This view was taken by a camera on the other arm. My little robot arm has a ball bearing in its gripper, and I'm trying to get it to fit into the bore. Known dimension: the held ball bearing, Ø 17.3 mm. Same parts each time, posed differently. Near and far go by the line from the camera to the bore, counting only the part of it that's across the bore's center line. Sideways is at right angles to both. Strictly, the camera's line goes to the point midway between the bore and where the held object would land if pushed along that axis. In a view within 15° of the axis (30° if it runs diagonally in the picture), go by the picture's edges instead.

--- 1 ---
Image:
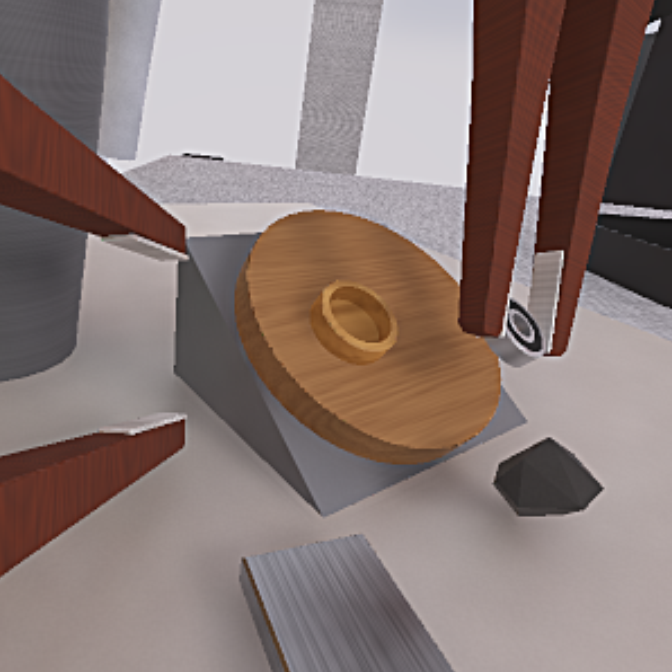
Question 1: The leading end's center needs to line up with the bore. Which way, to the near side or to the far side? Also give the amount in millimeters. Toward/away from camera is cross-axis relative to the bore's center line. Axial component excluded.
16 mm to the near side

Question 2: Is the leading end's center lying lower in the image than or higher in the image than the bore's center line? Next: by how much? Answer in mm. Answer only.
28 mm lower
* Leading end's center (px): [502, 336]
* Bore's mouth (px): [360, 313]
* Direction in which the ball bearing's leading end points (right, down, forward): [-0.53, 0.48, 0.70]
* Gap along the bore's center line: 13 mm

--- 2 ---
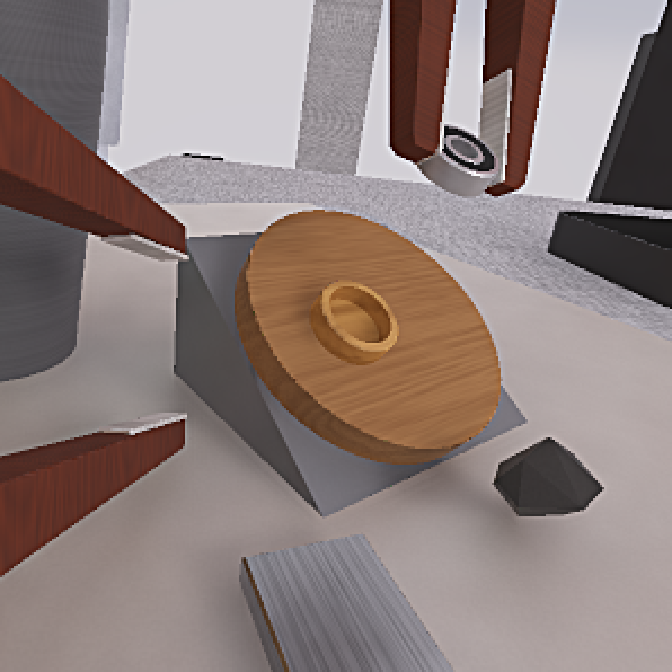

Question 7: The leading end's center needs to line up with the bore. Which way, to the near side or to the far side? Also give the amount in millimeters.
9 mm to the near side

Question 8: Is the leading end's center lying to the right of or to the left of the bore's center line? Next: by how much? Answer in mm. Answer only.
6 mm left
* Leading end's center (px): [449, 170]
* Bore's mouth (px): [360, 313]
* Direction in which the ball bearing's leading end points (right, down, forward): [-0.31, 0.58, 0.76]
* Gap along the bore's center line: 39 mm

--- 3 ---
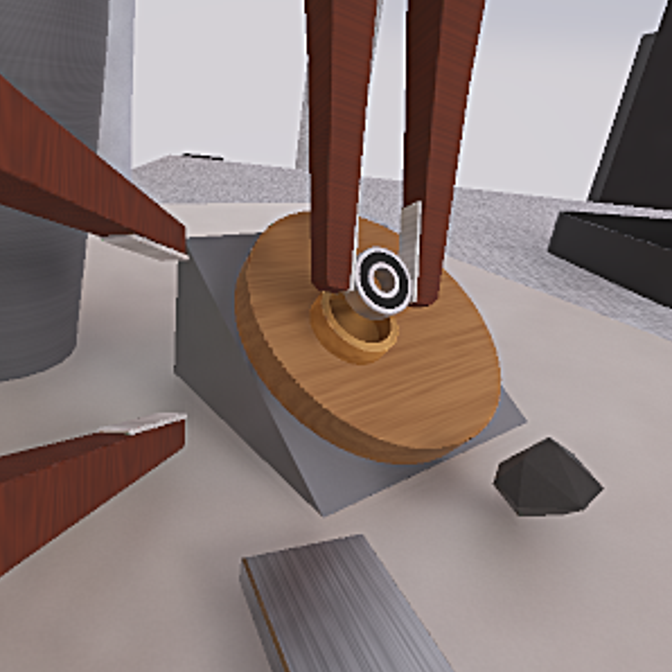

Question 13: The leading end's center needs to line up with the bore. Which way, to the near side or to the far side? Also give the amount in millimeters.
2 mm to the near side

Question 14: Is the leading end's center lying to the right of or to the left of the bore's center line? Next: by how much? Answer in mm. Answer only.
3 mm left
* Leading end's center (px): [370, 287]
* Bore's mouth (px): [360, 313]
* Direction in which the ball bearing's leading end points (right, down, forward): [-0.42, 0.24, 0.88]
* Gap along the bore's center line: 6 mm

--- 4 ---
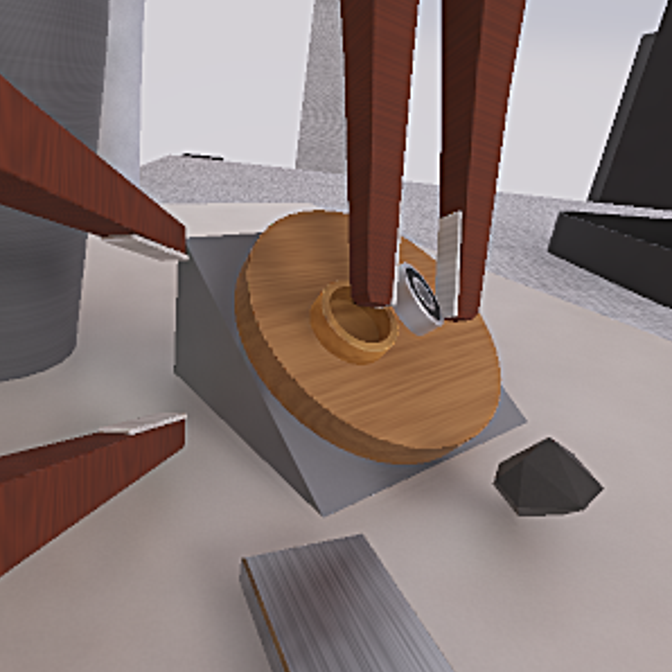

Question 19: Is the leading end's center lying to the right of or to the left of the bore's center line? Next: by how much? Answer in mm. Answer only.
6 mm right
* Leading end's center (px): [403, 305]
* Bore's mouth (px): [360, 313]
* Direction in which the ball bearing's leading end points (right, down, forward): [-0.73, 0.48, 0.49]
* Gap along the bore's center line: 10 mm

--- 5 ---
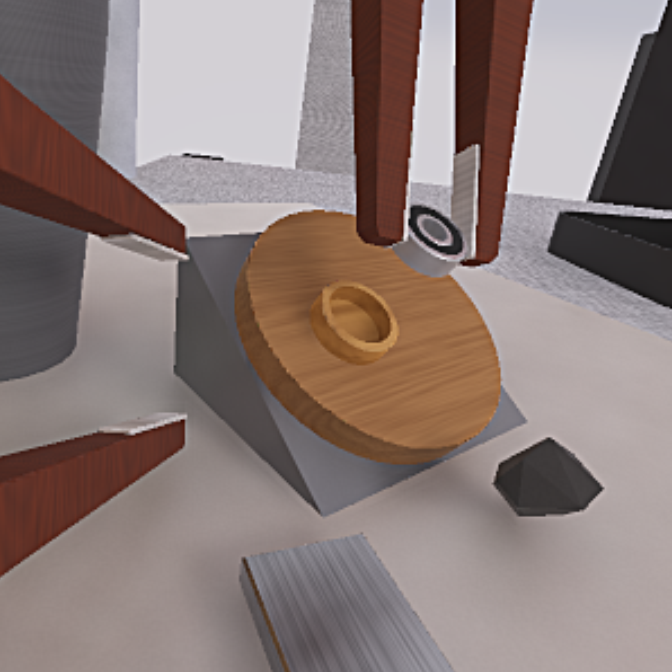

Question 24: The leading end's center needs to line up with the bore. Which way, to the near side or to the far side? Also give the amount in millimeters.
0 mm

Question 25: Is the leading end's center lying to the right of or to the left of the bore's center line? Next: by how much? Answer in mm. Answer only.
0 mm
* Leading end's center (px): [419, 247]
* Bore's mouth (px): [360, 313]
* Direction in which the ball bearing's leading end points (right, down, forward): [-0.39, 0.57, 0.73]
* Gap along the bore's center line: 25 mm

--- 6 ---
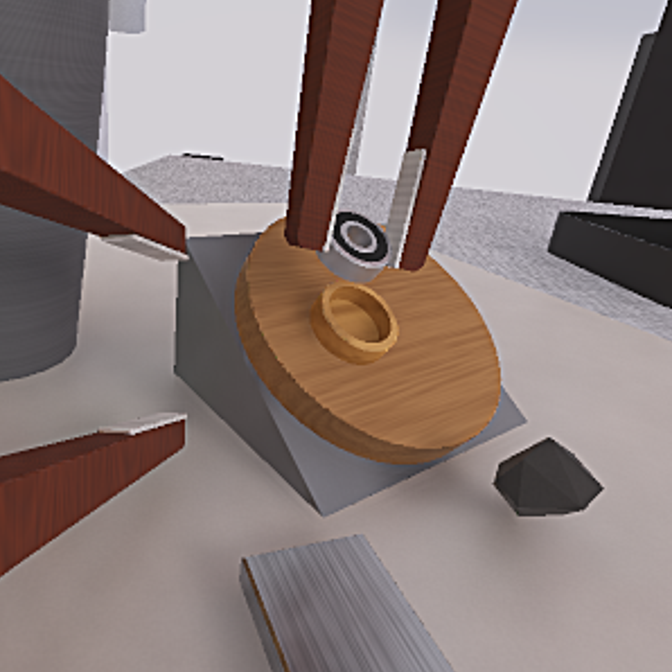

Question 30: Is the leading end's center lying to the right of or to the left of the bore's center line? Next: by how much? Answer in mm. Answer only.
12 mm left
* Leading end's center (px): [346, 252]
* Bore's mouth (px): [360, 313]
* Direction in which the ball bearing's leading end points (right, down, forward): [-0.38, 0.54, 0.75]
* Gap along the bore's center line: 16 mm
